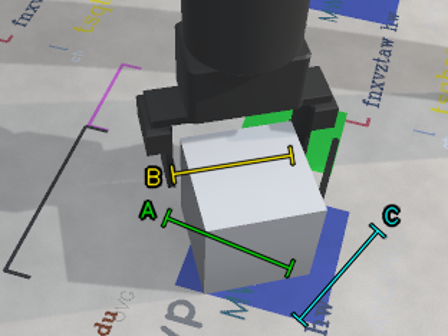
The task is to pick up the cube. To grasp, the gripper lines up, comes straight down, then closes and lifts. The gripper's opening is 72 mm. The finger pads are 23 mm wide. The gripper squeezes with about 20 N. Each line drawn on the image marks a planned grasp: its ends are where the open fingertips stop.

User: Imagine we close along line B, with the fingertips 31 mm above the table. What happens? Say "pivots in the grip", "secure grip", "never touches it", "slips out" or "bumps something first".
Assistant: secure grip
